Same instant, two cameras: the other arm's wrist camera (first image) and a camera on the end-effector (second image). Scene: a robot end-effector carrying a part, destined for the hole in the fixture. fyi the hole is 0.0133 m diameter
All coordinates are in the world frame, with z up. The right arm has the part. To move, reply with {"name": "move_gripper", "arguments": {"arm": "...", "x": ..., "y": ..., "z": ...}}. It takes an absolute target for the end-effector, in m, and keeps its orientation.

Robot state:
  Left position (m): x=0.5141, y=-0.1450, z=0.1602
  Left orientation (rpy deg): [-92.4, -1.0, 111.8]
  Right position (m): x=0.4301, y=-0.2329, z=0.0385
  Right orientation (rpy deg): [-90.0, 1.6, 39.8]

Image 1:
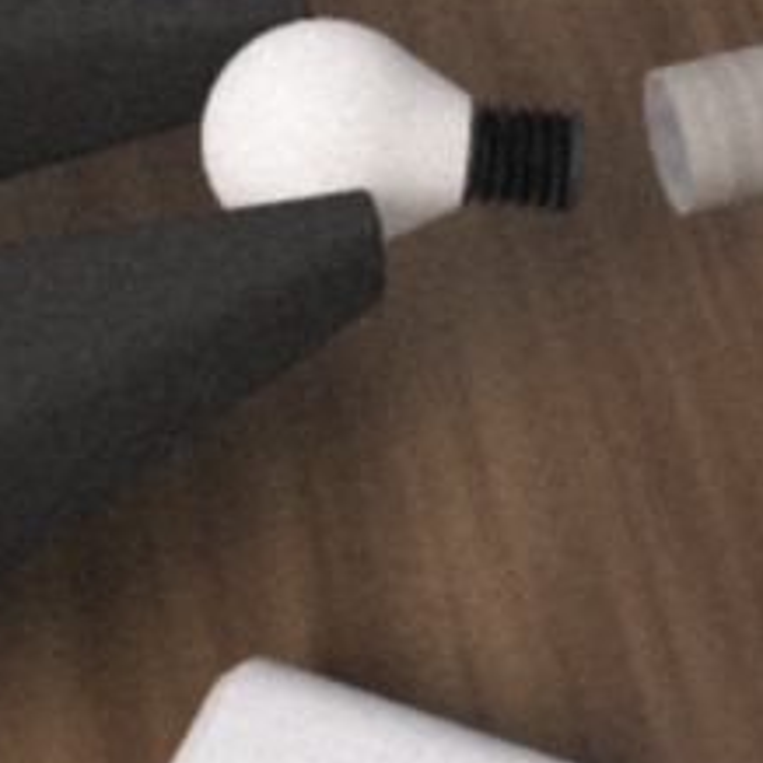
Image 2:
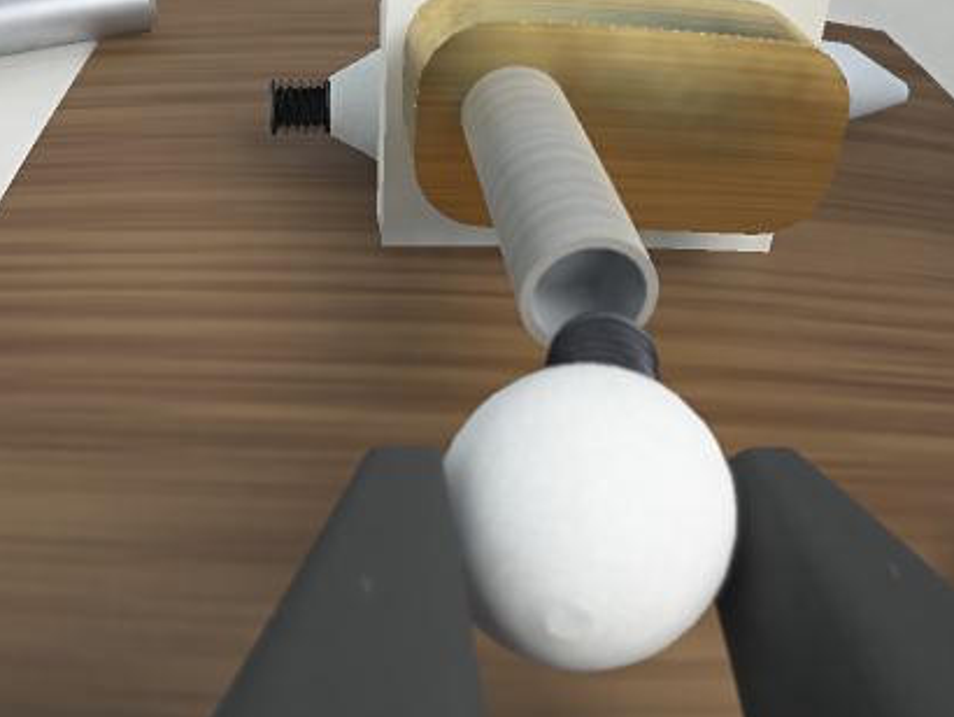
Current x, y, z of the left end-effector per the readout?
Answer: x=0.5141, y=-0.1450, z=0.1602
